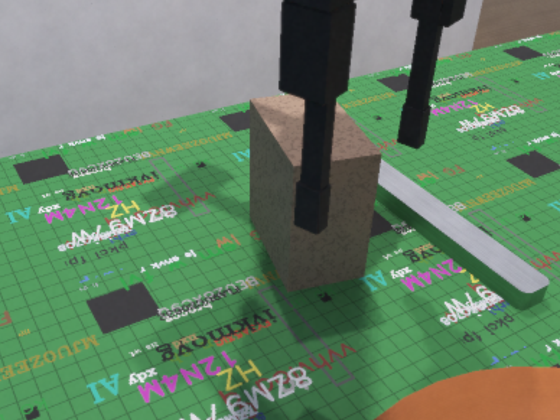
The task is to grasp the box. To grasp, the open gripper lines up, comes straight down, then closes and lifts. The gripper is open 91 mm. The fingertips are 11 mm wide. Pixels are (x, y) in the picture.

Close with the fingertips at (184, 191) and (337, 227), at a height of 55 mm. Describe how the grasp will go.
It slips out as the fingers close.
